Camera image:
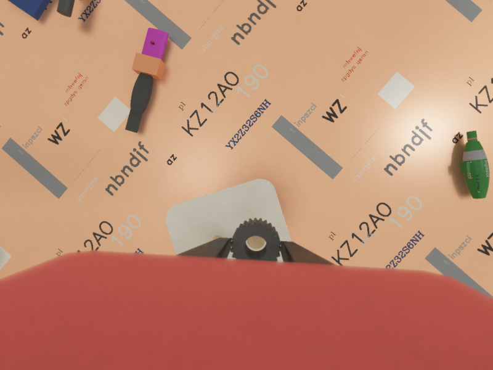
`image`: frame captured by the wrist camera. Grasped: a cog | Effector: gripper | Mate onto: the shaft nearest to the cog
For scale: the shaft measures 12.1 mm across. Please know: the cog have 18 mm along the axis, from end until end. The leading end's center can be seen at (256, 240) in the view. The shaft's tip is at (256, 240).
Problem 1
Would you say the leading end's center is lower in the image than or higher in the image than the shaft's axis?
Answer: higher

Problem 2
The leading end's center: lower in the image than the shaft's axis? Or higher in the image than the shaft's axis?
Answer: higher

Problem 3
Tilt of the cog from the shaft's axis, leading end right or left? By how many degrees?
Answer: 0°

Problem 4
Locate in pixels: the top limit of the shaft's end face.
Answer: (256, 231)

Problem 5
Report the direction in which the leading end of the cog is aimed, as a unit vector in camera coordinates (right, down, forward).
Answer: [0.05, -0.02, 1.00]

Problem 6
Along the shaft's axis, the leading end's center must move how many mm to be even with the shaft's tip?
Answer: Can't tell exactly when looking along the axis: roughly 11 to 31 mm. A side view would settle it.

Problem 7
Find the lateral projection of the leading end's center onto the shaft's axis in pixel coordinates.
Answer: (255, 246)

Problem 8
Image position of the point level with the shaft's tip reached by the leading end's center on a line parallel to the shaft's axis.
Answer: (256, 234)
